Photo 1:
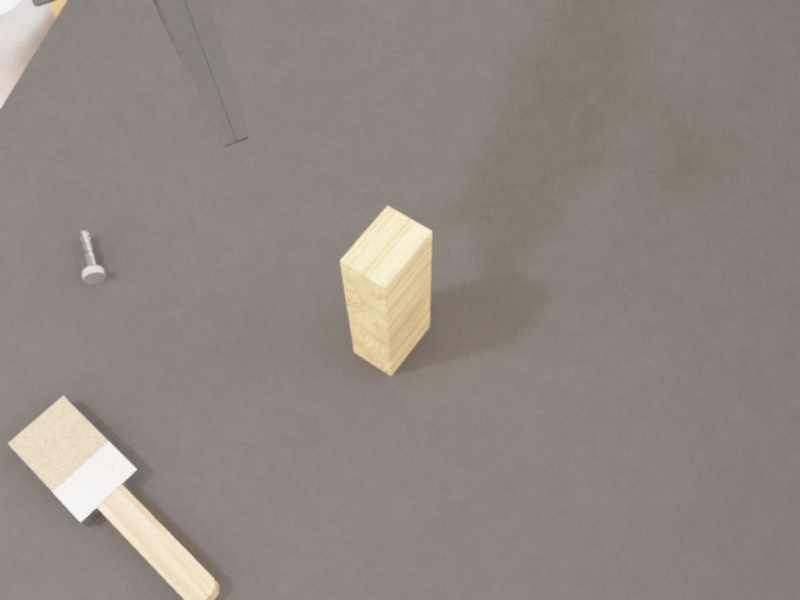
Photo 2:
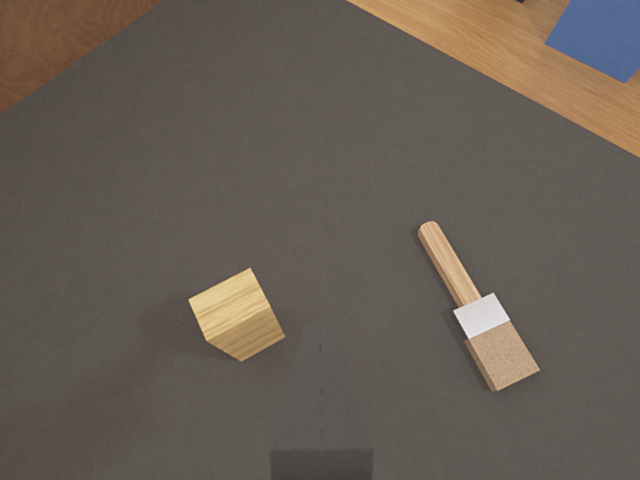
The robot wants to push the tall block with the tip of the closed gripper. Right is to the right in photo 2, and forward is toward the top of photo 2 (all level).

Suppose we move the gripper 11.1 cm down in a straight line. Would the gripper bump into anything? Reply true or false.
false
